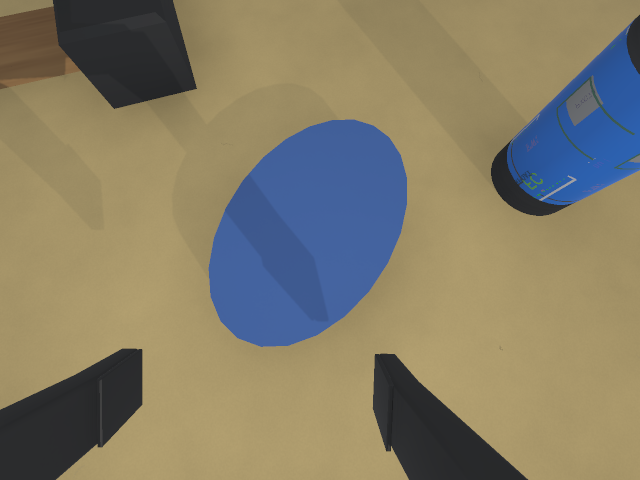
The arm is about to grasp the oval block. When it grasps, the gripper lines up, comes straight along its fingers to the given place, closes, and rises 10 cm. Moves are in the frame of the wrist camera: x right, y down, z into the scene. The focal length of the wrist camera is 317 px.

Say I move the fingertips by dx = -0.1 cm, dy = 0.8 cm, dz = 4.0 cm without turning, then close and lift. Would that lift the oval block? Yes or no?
No

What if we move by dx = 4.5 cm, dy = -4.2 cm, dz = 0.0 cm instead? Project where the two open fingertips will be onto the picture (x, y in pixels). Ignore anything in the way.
(292, 239) and (521, 245)

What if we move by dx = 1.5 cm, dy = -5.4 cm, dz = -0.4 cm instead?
(187, 196) and (427, 203)
